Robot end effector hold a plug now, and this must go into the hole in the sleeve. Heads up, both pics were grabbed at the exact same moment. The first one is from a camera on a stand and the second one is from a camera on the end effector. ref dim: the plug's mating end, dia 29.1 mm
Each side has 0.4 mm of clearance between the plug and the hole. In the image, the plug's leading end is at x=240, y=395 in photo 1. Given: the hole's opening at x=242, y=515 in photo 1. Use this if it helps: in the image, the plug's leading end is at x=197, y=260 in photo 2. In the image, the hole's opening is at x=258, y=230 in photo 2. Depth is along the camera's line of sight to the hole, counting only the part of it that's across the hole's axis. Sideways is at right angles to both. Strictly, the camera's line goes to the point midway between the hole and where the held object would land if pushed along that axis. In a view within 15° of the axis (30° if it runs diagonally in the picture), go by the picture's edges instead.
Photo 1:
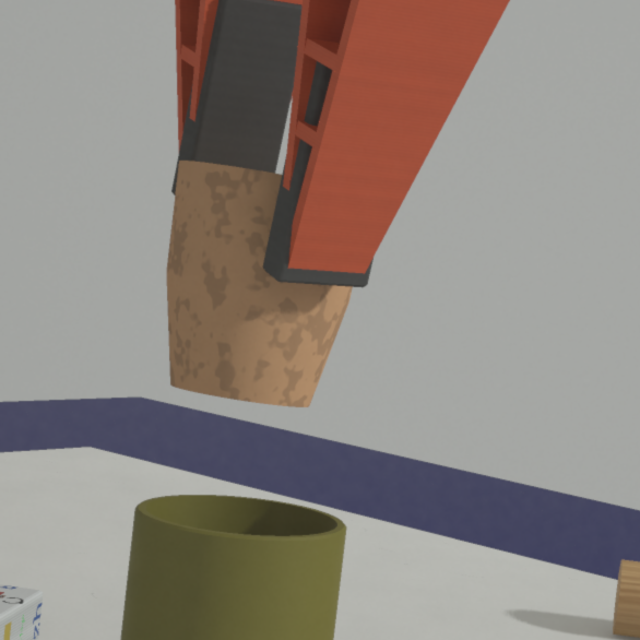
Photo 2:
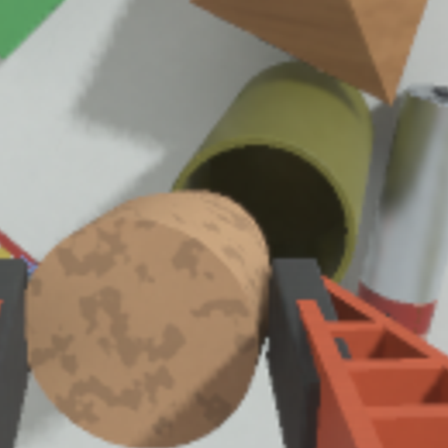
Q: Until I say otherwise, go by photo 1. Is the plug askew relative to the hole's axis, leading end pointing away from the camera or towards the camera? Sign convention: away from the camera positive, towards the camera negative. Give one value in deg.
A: -3

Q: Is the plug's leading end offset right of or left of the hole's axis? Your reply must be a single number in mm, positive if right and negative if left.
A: -2.4

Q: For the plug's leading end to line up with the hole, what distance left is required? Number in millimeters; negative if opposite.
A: -2.4

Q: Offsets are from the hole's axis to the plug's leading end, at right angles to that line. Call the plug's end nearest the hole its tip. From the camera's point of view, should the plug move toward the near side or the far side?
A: Toward the near side.

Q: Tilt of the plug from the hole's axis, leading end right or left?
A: Left

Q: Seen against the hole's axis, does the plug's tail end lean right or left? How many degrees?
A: 3 degrees right
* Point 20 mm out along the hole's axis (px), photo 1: x=256, y=388
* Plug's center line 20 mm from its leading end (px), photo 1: x=261, y=271
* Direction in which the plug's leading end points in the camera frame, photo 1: [-0.16, 0.99, -0.01]
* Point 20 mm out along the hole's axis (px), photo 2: x=240, y=273
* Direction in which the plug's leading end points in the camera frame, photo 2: [0.27, -0.30, 0.92]
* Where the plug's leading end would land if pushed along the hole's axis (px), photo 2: x=218, y=223
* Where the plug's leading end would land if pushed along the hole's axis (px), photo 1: x=227, y=505

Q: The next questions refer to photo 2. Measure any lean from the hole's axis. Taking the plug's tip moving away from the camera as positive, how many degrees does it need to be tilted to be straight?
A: -3°

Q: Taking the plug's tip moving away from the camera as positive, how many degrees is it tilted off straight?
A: 3°
